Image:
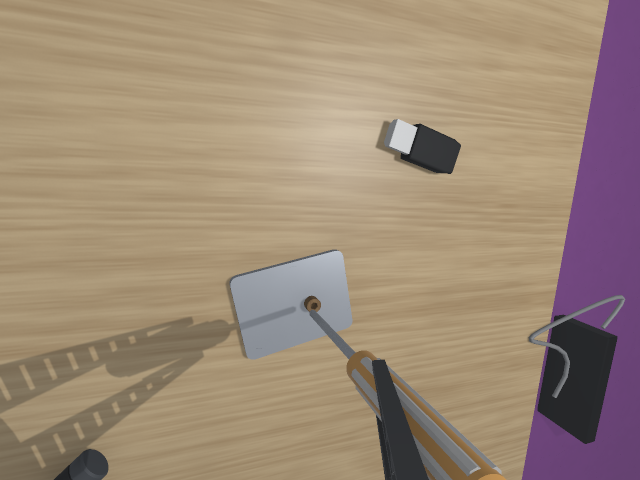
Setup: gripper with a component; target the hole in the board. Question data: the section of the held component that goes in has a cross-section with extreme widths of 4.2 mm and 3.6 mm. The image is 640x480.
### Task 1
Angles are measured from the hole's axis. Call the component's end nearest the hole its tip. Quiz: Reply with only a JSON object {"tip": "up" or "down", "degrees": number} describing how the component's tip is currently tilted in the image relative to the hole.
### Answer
{"tip": "down", "degrees": 5}
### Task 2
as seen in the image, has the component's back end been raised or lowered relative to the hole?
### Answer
it's been raised.
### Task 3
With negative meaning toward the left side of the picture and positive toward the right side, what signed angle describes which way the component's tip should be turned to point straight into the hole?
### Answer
-3°
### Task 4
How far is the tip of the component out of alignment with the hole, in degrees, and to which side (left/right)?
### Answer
3 degrees, right
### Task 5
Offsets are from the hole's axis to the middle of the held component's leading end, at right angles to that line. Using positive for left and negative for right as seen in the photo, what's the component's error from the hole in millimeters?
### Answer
+4 mm
